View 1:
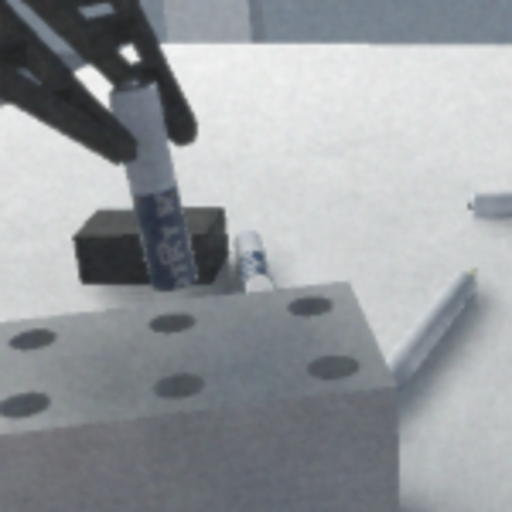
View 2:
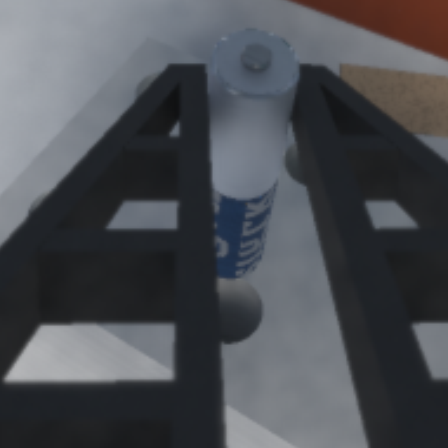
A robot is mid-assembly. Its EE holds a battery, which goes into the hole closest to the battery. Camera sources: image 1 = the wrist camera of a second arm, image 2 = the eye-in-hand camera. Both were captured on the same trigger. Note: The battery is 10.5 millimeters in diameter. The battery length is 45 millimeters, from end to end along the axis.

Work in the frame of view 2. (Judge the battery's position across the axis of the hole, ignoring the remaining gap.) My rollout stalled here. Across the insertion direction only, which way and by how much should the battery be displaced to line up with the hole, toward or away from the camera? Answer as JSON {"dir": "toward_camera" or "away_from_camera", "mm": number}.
{"dir": "toward_camera", "mm": 3.5}
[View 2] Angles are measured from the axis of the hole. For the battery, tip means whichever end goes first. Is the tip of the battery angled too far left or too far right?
Too far left
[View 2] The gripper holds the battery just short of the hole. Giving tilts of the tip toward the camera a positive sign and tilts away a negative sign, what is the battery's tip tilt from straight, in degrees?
-6°
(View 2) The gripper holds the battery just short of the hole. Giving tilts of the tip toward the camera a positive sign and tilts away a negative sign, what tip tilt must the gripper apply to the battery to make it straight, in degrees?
+6°
